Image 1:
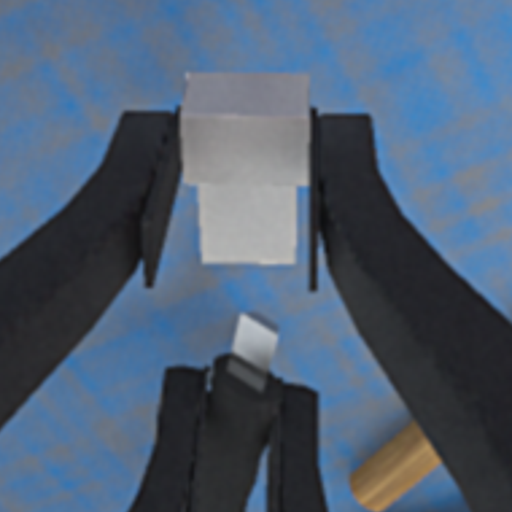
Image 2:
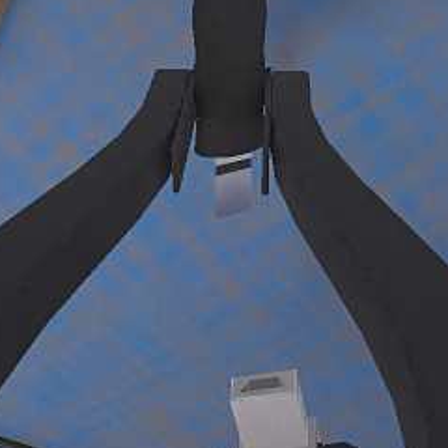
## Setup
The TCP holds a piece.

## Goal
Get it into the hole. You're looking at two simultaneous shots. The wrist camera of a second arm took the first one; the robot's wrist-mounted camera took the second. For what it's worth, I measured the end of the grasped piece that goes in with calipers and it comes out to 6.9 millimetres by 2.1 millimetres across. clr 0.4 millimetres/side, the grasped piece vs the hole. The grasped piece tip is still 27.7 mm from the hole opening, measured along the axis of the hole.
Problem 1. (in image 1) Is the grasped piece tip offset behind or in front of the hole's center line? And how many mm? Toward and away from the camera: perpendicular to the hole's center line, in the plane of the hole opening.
Behind, 15.0 mm

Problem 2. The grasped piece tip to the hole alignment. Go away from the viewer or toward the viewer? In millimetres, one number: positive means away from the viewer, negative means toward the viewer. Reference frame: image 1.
-15.0

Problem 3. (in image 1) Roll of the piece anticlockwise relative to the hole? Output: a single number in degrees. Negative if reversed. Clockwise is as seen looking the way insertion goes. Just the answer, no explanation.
32
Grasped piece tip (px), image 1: [263, 321]
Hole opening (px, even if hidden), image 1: [249, 248]
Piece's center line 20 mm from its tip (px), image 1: [240, 406]
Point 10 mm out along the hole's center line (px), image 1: [251, 304]
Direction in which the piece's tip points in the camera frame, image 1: [0.20, -0.81, -0.55]
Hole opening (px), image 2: [263, 384]
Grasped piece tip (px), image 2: [230, 211]
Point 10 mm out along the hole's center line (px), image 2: [252, 341]
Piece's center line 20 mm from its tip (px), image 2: [230, 107]
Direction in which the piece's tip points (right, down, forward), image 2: [0.00, 0.92, 0.38]
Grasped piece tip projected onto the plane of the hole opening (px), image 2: [259, 333]
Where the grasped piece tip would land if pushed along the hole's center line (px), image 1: [261, 178]
